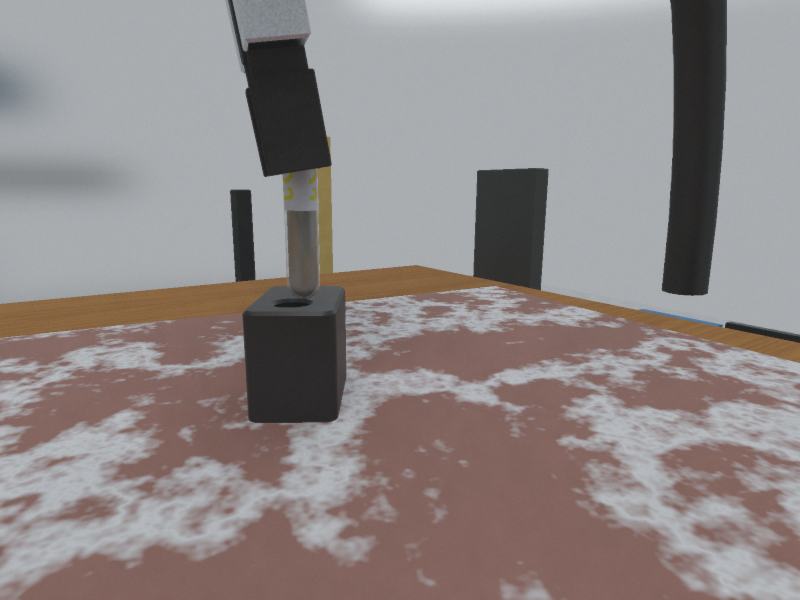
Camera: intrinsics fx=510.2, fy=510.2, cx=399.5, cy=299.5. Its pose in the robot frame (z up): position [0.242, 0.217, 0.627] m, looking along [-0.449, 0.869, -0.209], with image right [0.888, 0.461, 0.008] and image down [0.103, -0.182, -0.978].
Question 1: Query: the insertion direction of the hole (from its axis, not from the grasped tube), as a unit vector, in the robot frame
[0.00, 0.00, -1.00]
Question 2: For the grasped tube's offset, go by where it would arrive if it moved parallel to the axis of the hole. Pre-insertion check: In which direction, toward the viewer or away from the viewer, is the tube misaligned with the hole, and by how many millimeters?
Toward the viewer, 8 mm
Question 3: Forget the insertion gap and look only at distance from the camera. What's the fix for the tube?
Move it away from the camera.
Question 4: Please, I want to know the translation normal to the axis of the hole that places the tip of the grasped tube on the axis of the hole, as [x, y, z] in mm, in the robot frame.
[-8.8, 2.8, 0.0]
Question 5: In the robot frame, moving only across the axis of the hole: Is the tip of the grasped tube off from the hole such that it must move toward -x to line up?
yes
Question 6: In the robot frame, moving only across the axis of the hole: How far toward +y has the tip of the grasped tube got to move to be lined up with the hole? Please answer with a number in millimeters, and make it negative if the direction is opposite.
+3
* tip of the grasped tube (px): (304, 298)
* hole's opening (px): (291, 302)
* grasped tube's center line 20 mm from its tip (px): (302, 249)
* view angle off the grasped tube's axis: 78°
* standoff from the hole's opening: 3 mm
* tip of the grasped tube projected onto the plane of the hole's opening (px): (304, 306)
